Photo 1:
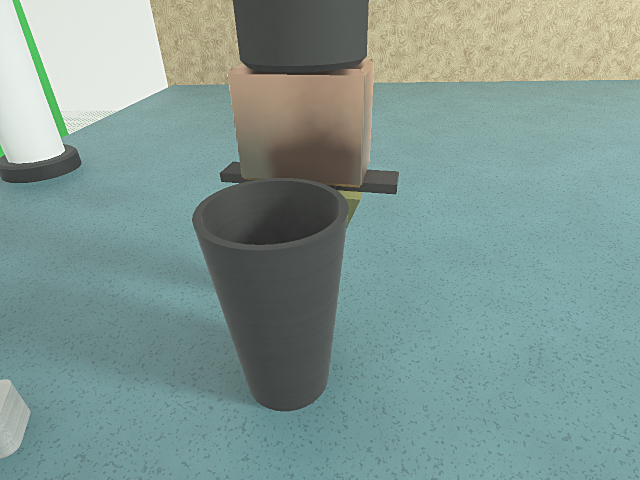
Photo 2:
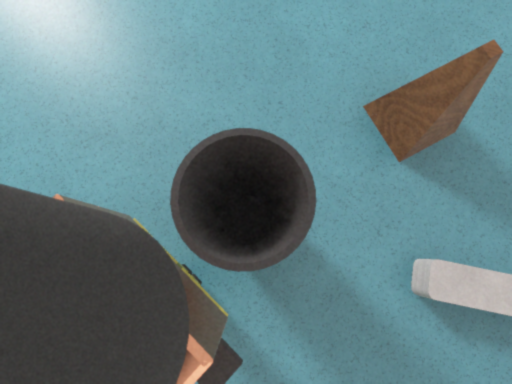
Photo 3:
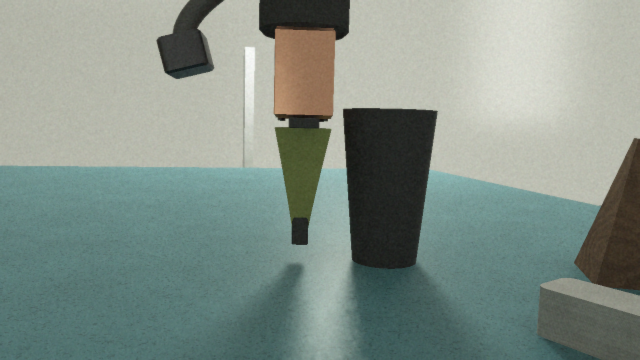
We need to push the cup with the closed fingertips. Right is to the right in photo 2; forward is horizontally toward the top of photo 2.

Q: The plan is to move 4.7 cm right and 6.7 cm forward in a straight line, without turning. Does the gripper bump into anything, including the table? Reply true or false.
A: true
